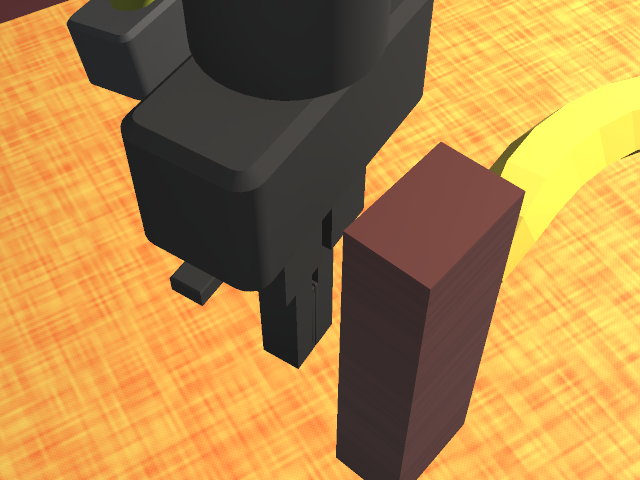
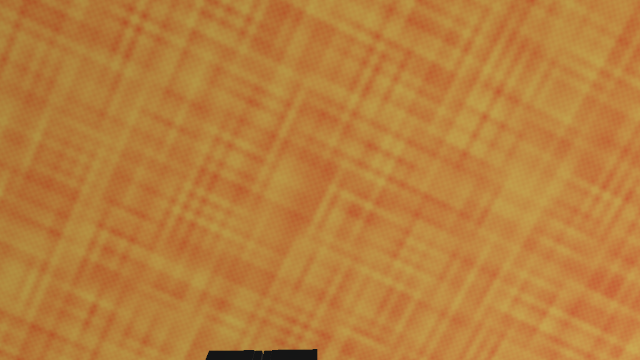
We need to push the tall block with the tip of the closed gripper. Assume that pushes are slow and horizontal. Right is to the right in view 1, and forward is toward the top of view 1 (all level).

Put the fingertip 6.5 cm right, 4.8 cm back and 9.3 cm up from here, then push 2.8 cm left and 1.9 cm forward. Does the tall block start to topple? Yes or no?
Yes
